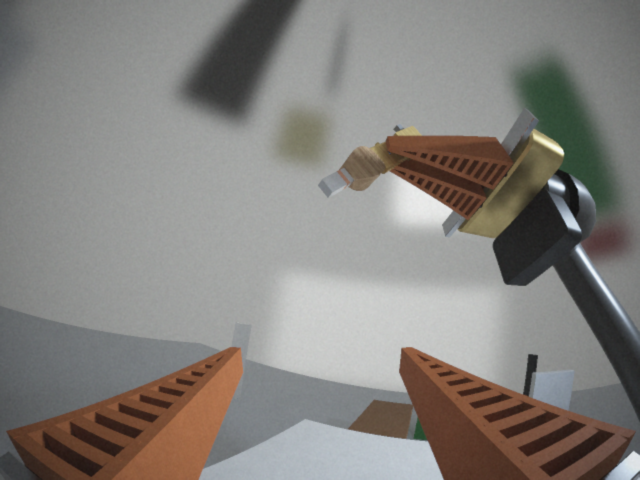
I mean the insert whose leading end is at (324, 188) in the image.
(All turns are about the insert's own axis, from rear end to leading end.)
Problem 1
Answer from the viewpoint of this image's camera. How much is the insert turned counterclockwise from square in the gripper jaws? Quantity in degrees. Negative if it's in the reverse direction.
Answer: -15

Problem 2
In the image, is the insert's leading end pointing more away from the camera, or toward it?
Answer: Toward

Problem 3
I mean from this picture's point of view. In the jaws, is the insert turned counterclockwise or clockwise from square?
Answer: Clockwise
